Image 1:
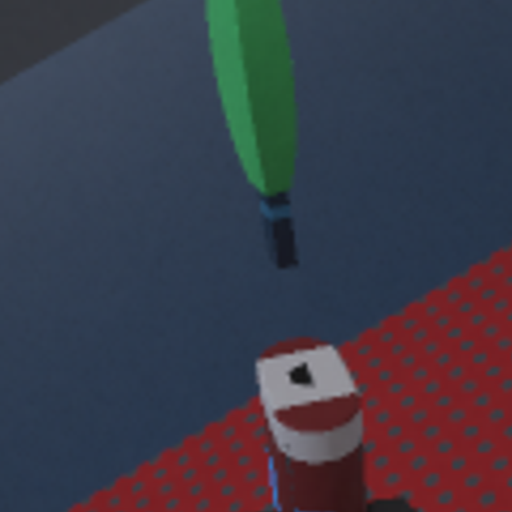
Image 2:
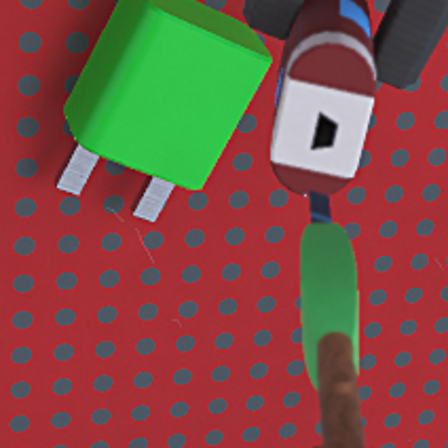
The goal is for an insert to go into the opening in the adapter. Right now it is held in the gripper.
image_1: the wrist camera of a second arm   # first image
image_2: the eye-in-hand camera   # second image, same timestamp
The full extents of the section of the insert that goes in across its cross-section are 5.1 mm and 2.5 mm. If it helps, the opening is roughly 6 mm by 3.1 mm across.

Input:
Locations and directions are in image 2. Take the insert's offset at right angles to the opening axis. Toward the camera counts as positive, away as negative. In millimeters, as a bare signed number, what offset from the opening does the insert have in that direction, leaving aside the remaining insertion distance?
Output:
-4.4
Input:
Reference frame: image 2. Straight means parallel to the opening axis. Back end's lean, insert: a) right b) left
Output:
a
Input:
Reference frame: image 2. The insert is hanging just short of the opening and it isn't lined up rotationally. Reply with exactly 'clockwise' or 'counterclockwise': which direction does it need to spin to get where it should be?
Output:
clockwise
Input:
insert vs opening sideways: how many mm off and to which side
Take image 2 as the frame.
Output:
0.7 mm, left
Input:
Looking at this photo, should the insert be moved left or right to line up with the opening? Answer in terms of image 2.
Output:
It should be moved right.
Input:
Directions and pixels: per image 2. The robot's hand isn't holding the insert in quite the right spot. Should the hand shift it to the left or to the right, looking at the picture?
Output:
It should shift it to the right.
